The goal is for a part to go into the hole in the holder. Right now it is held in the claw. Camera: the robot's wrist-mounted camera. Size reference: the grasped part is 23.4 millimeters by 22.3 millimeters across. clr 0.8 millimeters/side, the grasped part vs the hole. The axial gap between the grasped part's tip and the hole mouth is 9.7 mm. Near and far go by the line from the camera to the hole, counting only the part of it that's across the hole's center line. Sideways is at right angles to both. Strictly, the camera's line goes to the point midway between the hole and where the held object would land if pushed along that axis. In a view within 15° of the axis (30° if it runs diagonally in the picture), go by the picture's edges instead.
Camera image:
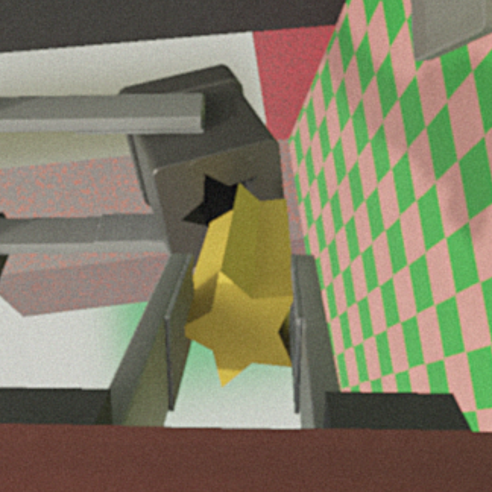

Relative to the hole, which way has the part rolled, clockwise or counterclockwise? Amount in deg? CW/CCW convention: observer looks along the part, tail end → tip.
Clockwise, 9°

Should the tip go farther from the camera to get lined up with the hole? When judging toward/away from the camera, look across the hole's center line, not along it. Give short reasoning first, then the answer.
Tip at (252, 223), hole at (224, 208)
Gap along the axis ≈ 9.7 mm
Pushed straight in, it lands at (243, 207)
Its miss has a component of 7.7 px farther from the camera
Scale that way ≈ 2.8 px/mm
Offset = 7.7 / 2.8 = 2.8 mm
=> No

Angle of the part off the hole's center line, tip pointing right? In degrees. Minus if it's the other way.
8

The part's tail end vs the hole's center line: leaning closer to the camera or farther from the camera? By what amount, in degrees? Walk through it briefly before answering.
Tip at (252, 223)
50 mm back along its center line: (247, 272)
If it were straight, that would be at (309, 325)
The difference has a component of 63.3 px closer to the camera
At about 3.15 px/mm, that's 63.3 / 3.15 = 20.1 mm
Its tail end leans asin(20.1 / 50) = 24° that way, so its tip points farther from the camera
=> Closer, 24°
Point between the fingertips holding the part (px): (242, 292)
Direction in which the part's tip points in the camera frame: [0.04, -0.40, 0.92]
